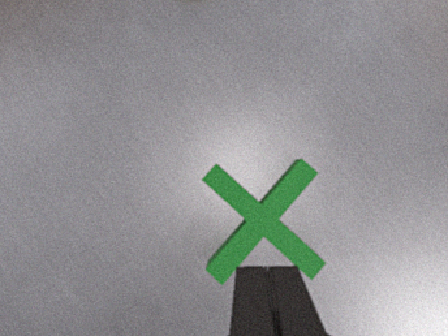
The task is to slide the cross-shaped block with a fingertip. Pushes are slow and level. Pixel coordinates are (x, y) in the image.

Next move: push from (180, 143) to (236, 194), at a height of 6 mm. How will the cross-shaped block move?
It slides along with almost no turn.
